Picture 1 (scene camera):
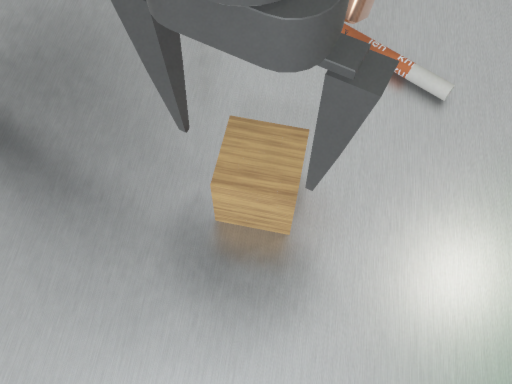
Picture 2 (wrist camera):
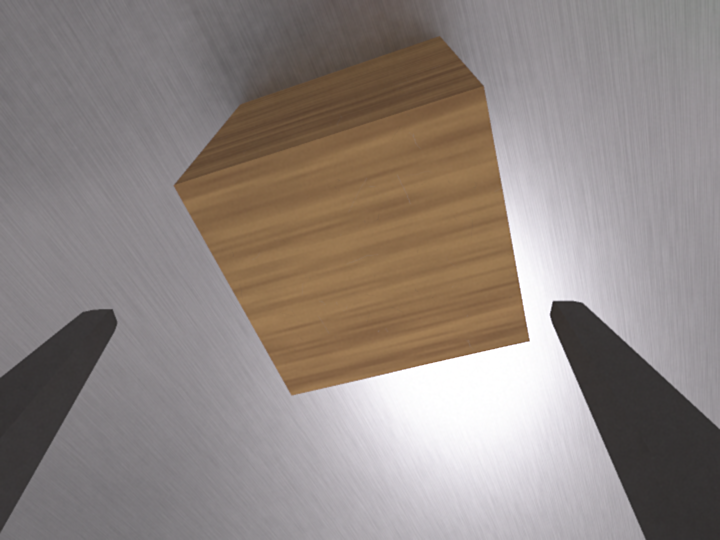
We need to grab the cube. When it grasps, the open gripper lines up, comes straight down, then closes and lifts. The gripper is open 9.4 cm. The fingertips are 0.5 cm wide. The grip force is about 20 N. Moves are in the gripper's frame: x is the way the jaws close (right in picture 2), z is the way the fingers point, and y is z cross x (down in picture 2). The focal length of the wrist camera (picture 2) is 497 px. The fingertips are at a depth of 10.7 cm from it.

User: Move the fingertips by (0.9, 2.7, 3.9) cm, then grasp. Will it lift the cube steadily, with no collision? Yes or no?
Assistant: No

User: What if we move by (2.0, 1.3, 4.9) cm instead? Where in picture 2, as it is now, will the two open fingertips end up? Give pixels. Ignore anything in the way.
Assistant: (256, 249) and (559, 243)
